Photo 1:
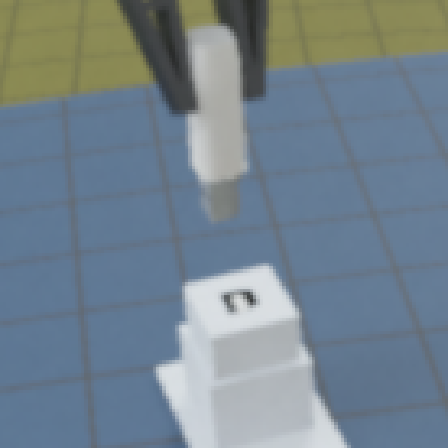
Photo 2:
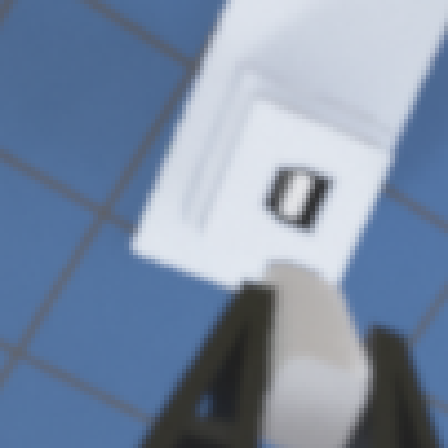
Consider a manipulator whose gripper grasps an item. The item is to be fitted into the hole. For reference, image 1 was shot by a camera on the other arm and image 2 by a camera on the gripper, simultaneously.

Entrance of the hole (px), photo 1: (240, 300)
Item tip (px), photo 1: (222, 211)
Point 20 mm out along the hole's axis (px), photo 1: (234, 230)
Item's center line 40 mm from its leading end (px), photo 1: (211, 59)
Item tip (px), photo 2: (285, 287)
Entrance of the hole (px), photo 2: (296, 196)
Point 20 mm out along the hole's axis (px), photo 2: (309, 227)
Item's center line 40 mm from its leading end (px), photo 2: (307, 389)
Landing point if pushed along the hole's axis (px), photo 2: (274, 251)
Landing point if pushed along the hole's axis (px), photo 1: (228, 280)
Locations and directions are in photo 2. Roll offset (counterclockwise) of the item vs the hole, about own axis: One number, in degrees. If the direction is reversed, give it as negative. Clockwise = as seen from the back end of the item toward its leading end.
0
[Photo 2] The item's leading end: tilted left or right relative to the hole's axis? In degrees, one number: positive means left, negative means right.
-1
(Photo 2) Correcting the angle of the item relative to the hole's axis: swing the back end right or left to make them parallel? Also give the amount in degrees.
Right, 1 deg
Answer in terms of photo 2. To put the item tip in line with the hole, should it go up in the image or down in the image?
Up
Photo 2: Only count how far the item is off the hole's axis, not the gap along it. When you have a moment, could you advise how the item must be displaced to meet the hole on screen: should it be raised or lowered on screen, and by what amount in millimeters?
Raised, 8.3 mm
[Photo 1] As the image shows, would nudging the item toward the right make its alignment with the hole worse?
No
